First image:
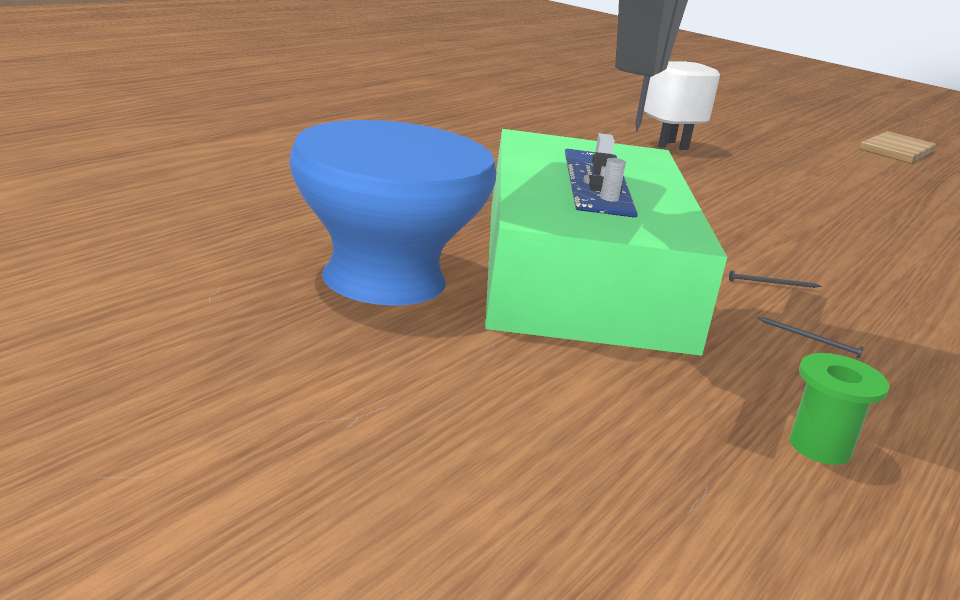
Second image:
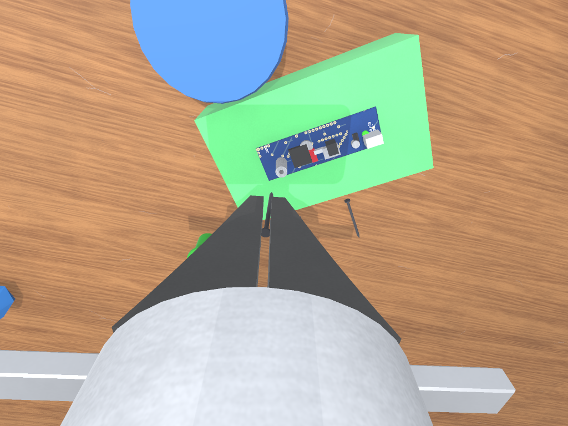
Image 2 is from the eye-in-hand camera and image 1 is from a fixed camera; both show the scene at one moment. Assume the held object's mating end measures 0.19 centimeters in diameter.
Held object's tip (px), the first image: (636, 131)
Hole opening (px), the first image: (616, 160)
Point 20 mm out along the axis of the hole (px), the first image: (627, 102)
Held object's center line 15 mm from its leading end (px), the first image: (645, 86)
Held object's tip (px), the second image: (271, 192)
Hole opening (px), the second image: (281, 172)
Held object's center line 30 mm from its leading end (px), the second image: (266, 224)
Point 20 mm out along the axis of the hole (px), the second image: (281, 189)
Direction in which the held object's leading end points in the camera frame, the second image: [0.04, -0.52, 0.86]
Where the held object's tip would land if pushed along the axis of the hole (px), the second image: (272, 181)
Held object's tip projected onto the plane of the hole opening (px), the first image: (629, 167)

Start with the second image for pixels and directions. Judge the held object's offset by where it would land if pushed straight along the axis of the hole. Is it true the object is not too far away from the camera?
No

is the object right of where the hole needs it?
no

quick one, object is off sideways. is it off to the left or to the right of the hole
to the left
